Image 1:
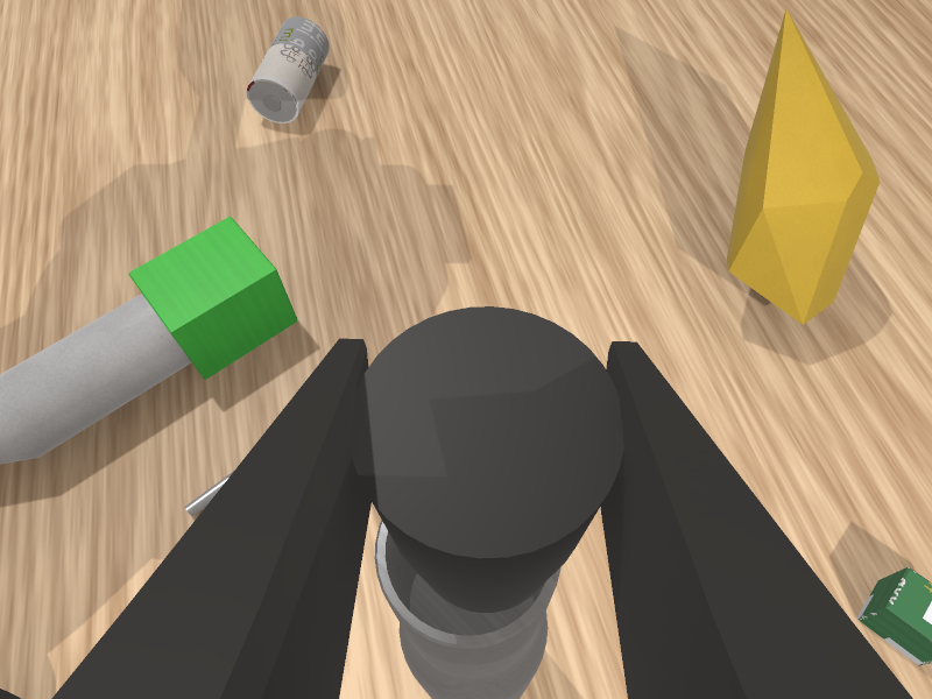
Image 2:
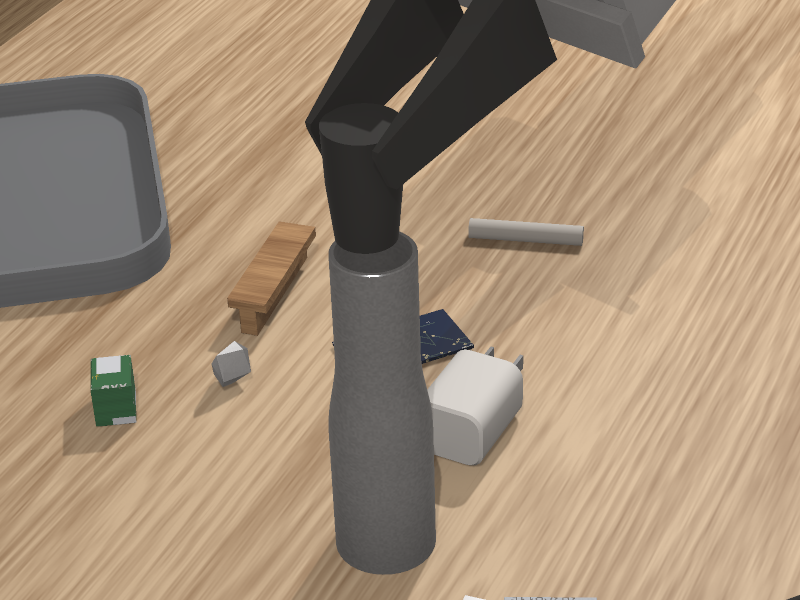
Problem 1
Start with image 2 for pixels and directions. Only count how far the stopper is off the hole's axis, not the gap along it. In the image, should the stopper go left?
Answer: No
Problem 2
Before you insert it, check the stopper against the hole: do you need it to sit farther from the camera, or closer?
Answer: Closer
